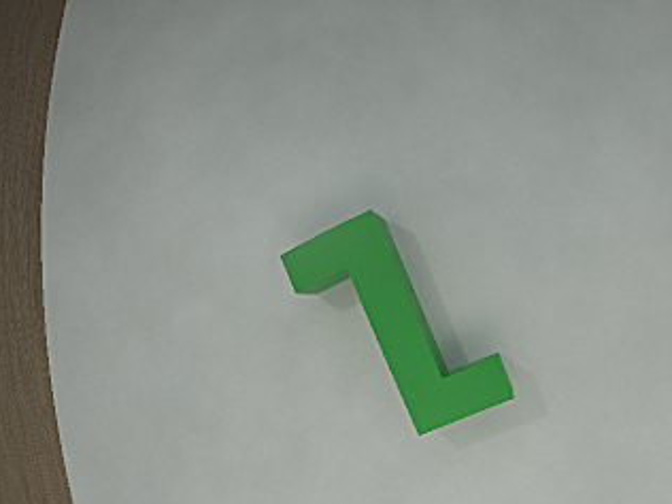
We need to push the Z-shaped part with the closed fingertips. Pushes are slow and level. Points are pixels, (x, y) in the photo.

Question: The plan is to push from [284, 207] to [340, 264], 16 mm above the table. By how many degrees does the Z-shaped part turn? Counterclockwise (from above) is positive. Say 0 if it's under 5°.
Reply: 0
